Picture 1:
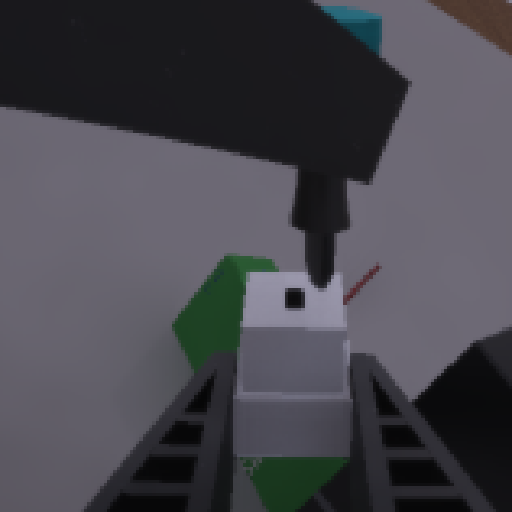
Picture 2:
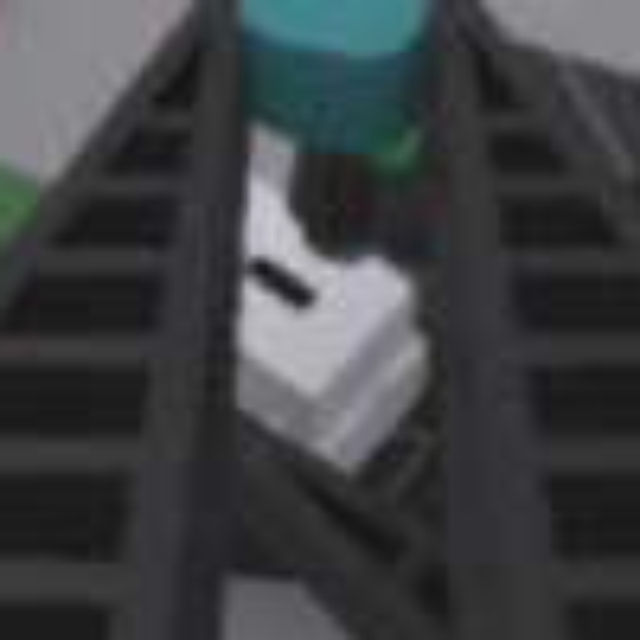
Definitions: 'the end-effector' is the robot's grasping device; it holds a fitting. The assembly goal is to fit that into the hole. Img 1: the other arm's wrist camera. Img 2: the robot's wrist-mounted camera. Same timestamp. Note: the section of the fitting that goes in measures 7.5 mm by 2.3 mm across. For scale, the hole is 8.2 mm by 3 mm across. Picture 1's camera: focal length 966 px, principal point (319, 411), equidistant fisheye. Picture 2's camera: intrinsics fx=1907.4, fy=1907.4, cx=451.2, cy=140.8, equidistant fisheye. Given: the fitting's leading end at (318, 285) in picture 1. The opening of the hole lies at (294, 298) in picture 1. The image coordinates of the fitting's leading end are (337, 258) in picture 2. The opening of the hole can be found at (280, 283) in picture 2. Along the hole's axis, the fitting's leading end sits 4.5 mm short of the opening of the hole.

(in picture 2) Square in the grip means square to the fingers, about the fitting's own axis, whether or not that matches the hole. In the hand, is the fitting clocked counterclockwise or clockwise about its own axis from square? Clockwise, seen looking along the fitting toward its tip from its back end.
Clockwise
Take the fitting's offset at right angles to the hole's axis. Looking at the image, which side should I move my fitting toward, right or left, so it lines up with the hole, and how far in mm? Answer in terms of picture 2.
Left, 5.9 mm
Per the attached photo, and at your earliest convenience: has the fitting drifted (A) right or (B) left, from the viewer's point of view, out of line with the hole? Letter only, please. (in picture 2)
A
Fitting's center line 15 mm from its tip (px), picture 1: (320, 198)
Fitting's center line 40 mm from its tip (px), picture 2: (338, 11)
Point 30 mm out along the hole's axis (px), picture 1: (297, 125)
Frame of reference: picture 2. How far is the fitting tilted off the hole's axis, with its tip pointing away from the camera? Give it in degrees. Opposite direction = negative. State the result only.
0
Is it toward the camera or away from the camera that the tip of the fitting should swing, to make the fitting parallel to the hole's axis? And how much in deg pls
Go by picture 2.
0°
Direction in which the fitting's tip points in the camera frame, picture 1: [-0.03, 0.85, 0.52]
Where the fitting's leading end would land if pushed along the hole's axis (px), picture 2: (338, 281)
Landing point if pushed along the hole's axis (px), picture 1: (317, 310)
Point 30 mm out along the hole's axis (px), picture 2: (272, 114)
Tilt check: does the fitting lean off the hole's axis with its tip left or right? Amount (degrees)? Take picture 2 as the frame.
0°
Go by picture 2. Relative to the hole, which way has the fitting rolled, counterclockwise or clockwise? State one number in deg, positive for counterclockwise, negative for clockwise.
+24
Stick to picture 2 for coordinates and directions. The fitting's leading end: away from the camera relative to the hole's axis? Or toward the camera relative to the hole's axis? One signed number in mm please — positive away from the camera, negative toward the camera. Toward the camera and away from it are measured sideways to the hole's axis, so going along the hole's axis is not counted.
0.0
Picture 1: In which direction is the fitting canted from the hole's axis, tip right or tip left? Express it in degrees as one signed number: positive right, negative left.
0
